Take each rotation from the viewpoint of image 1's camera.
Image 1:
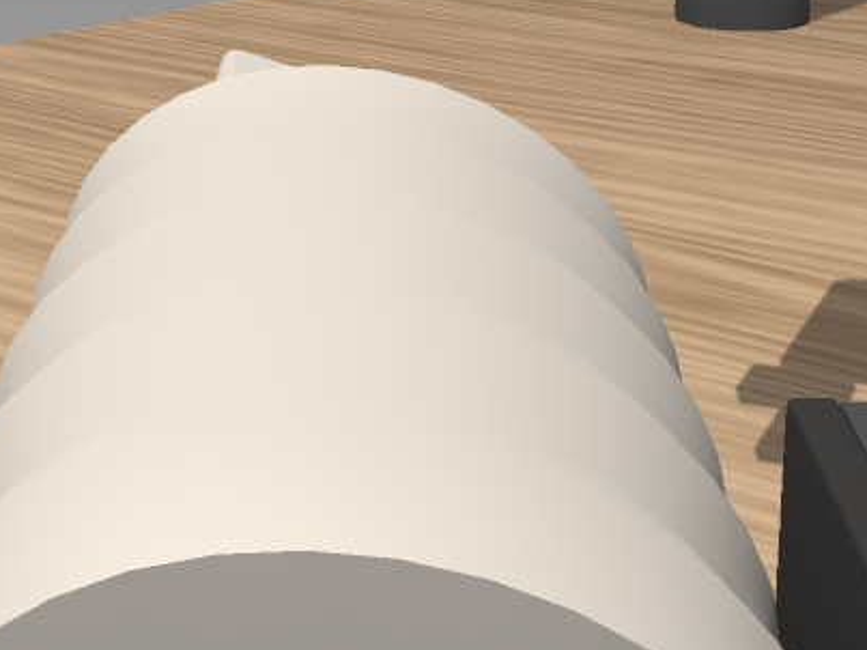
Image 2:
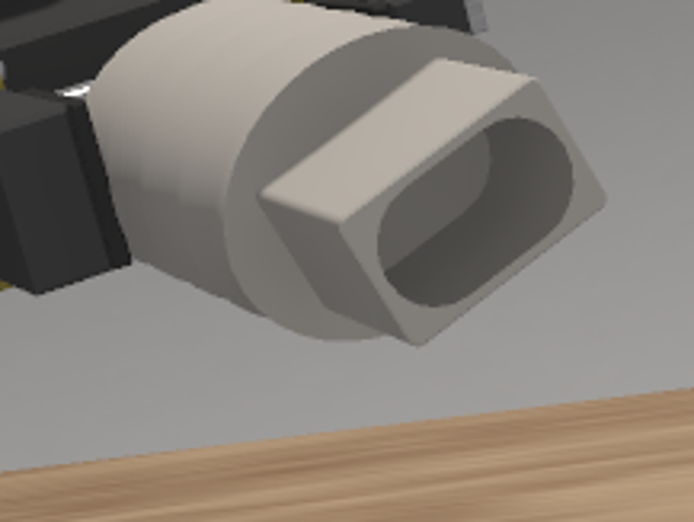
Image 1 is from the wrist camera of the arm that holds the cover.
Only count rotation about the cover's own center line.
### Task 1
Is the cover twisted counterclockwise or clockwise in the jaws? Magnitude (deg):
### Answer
18 degrees clockwise
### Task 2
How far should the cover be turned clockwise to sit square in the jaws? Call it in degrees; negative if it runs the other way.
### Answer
-18
